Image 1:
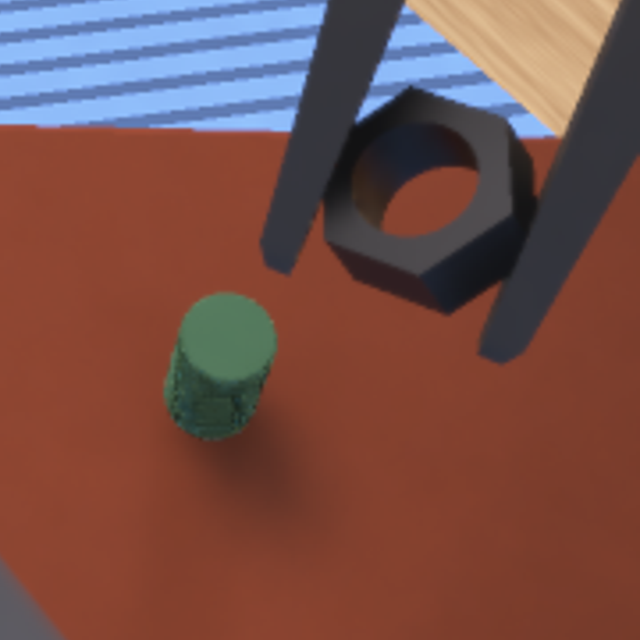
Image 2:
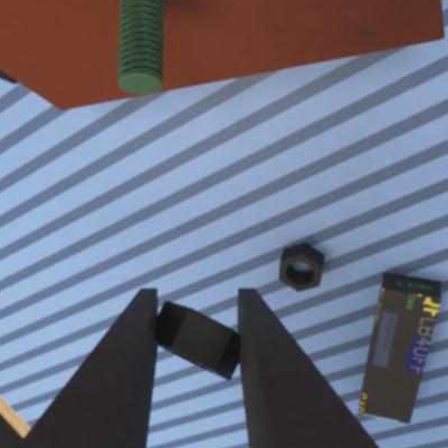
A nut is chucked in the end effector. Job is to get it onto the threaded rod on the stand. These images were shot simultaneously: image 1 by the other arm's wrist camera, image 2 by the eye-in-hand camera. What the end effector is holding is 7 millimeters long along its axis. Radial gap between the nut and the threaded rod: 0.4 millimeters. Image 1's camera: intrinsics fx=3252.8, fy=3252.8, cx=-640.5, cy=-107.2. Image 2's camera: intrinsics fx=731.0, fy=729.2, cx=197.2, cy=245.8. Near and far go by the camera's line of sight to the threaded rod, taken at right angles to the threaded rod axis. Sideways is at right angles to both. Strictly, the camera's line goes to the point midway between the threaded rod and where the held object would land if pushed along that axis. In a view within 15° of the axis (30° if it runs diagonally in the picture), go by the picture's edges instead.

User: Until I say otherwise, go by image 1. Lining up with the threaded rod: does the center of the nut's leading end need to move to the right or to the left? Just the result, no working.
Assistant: left
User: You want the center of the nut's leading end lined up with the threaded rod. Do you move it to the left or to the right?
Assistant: left
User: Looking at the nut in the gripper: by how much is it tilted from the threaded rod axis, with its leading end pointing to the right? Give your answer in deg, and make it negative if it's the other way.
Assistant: 26
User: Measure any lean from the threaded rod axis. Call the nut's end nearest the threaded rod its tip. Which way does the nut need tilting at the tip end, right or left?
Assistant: Left
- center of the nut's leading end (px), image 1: (444, 222)
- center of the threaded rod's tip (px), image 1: (228, 336)
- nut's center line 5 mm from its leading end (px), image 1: (422, 190)
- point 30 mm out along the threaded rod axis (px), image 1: (266, 221)
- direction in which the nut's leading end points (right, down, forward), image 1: [0.53, 0.51, 0.67]
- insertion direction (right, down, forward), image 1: [0.15, 0.41, 0.90]
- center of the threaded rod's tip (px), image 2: (140, 85)
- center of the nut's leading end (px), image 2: (207, 320)
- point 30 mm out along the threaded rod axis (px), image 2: (137, 255)
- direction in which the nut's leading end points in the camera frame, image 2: [0.45, -0.88, 0.19]
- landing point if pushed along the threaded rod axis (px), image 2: (206, 82)
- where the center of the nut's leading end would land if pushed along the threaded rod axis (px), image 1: (368, 382)
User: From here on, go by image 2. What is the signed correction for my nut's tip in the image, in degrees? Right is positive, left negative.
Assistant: -26°
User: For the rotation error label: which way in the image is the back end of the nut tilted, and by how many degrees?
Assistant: Left, 26°
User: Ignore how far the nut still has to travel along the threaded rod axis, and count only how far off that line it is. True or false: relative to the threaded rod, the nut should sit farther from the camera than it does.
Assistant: True
